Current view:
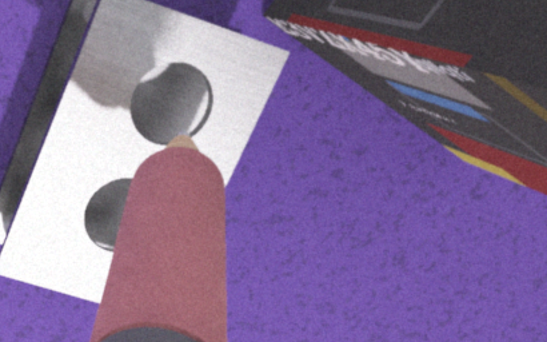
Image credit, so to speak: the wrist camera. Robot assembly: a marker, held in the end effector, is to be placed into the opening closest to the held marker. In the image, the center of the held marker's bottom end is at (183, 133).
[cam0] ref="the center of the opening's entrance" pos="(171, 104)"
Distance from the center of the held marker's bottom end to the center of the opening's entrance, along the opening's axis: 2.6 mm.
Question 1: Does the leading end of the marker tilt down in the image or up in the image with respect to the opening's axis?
up

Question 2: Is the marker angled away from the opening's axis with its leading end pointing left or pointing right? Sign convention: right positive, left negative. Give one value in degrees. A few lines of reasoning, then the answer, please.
Leading end at (183, 133)
50 mm back along its center line: (171, 235)
If it were straight, that would be at (304, 218)
The difference has a component of 119.5 px left
At about 6.6 px/mm, that's 119.5 / 6.6 = 18.1 mm
Its rear end leans asin(18.1 / 50) = 21° that way, so its leading end points right
Final answer: 21

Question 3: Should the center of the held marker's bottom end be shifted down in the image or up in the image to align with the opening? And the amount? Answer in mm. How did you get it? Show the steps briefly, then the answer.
Leading end at (183, 133), opening at (171, 104)
Gap along the axis ≈ 2.6 mm
Pushed straight in, it lands at (179, 130)
Its miss has a component of 26.4 px down in the image
Scale that way ≈ 4.89 px/mm
Offset = 26.4 / 4.89 = 5.4 mm
Final answer: 5.4 mm up

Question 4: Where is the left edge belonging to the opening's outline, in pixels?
(130, 105)

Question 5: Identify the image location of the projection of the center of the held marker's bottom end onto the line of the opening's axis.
(176, 107)

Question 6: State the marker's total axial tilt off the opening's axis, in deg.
22
